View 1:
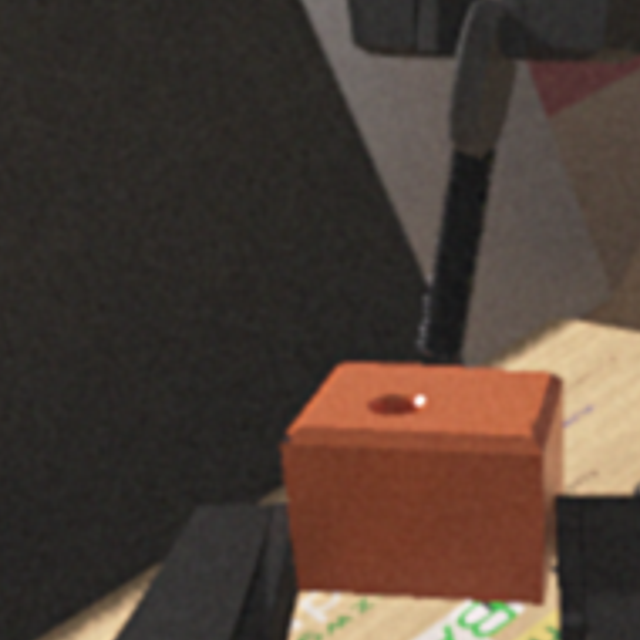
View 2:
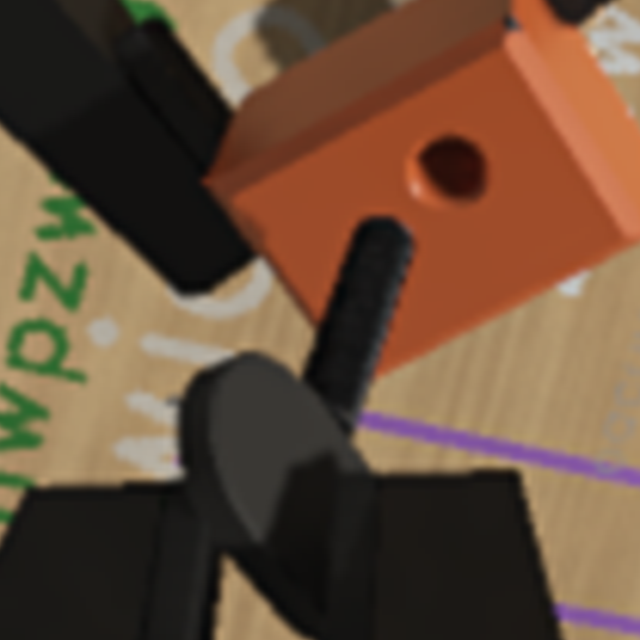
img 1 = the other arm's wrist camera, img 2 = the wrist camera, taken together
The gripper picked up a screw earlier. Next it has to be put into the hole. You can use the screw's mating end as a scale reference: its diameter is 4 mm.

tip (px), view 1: (440, 351)
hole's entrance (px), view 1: (396, 404)
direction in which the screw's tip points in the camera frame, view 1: [-0.19, 0.92, 0.35]
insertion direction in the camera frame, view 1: [-0.01, 0.91, 0.42]
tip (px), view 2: (384, 239)
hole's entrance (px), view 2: (448, 172)
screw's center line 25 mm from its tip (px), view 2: (288, 519)
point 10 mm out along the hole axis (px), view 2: (437, 242)
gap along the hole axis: 5 mm
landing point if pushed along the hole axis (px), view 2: (391, 203)
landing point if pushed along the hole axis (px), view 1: (443, 406)
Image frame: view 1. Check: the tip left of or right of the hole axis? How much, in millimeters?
right, 4 mm
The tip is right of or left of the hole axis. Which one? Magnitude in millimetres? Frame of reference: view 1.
right, 4 mm
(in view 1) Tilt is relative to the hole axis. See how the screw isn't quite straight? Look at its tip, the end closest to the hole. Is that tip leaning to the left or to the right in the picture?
Left
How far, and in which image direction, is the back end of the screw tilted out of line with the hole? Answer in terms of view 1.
11° to the right
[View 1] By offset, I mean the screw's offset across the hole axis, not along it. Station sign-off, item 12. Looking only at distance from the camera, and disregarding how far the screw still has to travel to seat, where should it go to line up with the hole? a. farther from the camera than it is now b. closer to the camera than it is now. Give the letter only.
a
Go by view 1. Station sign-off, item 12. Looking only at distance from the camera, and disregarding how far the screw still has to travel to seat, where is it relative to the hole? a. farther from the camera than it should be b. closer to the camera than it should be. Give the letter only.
b
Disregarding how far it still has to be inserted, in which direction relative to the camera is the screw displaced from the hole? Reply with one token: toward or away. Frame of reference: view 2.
away
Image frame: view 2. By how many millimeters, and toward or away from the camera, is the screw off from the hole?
3 mm away from the camera.
